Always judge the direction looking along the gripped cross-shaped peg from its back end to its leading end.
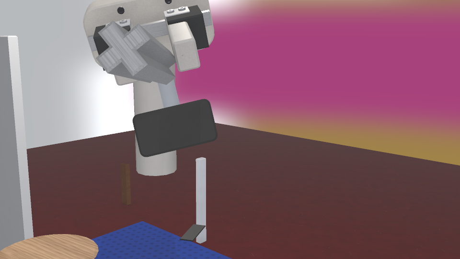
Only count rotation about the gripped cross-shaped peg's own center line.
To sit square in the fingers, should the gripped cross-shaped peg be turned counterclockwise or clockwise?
Counterclockwise
